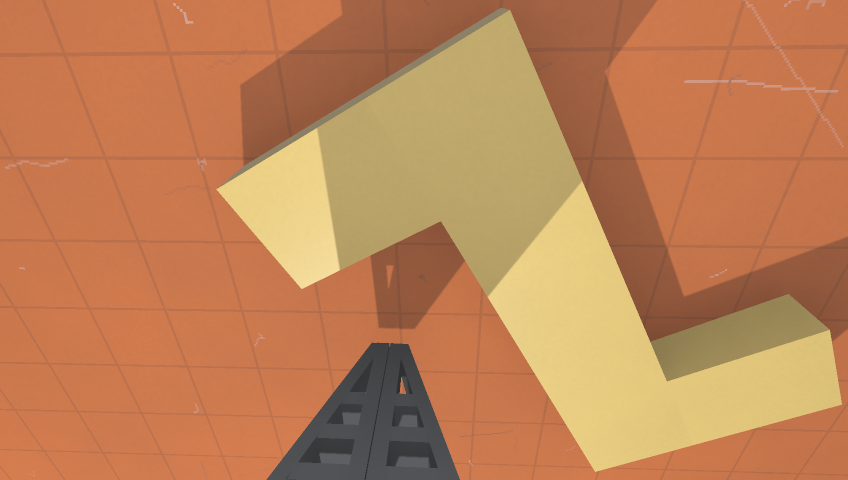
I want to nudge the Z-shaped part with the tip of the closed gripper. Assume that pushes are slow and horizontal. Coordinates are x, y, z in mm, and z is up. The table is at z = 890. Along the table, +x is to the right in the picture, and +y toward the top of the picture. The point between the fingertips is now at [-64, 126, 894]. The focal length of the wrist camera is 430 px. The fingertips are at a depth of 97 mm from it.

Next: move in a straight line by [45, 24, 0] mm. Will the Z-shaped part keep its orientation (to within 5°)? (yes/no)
yes
